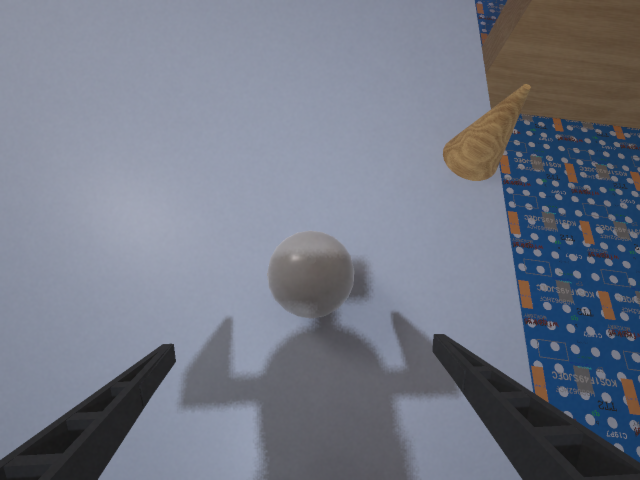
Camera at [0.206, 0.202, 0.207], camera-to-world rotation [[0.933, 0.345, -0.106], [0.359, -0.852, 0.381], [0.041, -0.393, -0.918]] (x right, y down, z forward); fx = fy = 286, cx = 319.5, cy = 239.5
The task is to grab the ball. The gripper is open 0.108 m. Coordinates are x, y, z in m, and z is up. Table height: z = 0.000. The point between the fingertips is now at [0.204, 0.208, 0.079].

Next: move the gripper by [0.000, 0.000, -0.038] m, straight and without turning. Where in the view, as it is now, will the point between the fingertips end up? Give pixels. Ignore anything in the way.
[307, 350]

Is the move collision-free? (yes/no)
yes

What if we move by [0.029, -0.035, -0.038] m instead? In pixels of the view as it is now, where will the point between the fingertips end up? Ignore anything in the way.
[334, 446]

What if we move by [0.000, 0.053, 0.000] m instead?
[347, 240]

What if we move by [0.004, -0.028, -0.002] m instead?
[288, 424]

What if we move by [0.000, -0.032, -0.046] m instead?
[284, 411]

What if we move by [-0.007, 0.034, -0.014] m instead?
[319, 277]

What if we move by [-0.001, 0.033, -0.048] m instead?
[325, 297]

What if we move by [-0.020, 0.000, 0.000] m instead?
[263, 329]

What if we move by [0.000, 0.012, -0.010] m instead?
[316, 323]
